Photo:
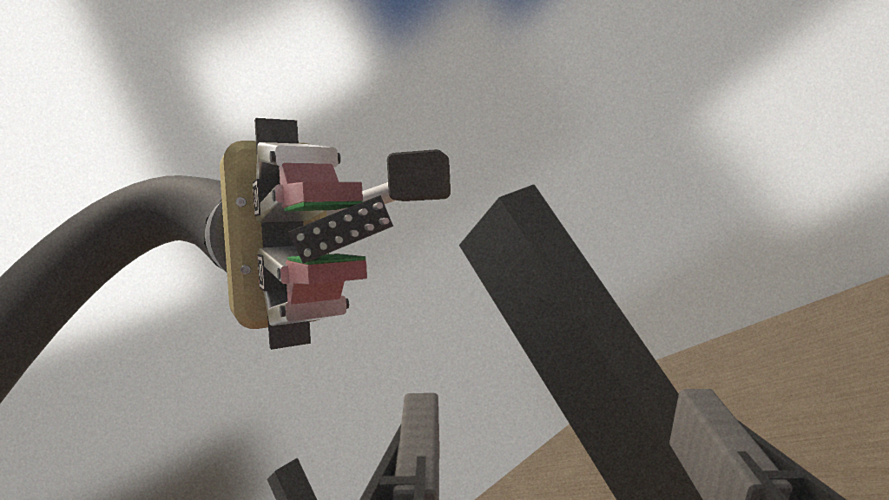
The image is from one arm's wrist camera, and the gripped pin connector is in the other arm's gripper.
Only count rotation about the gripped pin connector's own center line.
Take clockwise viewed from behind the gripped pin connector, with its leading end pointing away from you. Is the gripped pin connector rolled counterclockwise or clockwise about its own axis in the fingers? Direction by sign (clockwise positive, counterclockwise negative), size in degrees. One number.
20
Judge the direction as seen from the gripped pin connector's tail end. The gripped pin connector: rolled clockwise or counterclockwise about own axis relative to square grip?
Clockwise
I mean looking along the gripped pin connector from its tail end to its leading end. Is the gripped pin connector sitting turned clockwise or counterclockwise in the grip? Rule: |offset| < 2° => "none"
Clockwise
